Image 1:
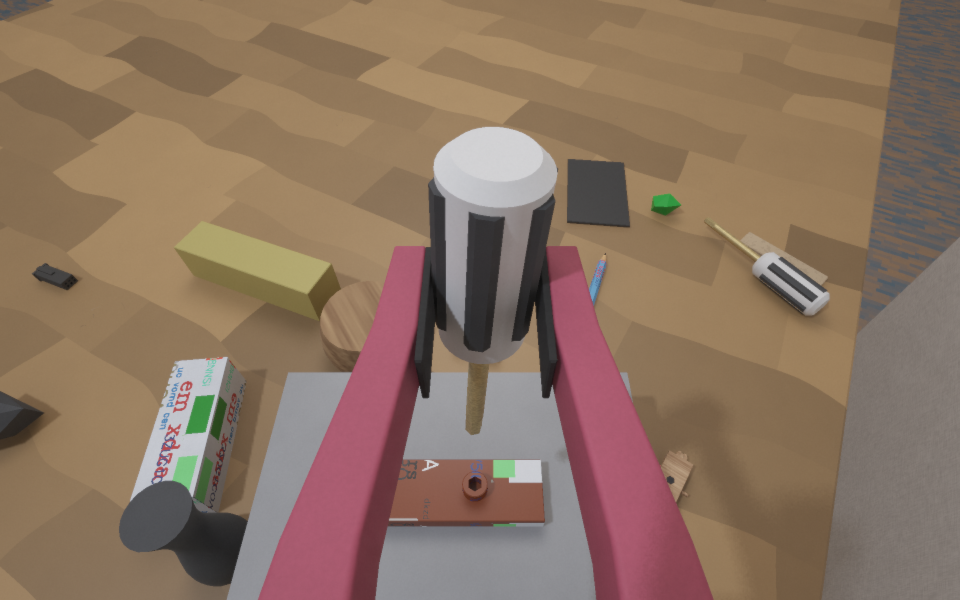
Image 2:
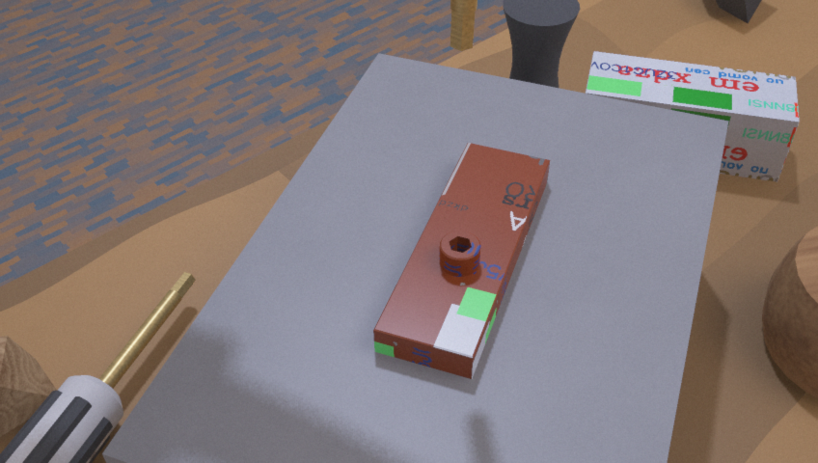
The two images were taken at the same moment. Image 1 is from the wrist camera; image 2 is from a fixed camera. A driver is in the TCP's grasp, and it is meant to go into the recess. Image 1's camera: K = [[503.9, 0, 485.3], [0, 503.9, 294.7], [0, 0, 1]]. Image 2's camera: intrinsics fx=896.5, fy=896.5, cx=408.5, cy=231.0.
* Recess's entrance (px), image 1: (474, 483)
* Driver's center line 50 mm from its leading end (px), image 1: (480, 346)
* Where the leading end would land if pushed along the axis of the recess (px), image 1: (476, 486)
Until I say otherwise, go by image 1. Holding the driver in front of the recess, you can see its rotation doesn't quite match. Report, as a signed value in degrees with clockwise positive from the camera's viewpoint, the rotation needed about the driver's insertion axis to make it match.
-16 degrees
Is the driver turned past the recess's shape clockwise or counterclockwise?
clockwise
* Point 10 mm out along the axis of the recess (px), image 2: (461, 218)
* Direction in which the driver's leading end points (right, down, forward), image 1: [-0.06, 0.64, 0.77]
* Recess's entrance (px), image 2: (460, 244)
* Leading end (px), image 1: (473, 428)
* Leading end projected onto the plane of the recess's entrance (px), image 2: (455, 244)
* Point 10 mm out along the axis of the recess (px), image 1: (474, 476)
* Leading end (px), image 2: (461, 44)
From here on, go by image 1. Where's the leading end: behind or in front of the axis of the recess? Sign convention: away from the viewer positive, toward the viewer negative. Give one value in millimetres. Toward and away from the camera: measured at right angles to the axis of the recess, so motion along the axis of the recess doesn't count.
-1.3
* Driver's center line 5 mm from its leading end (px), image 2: (462, 26)
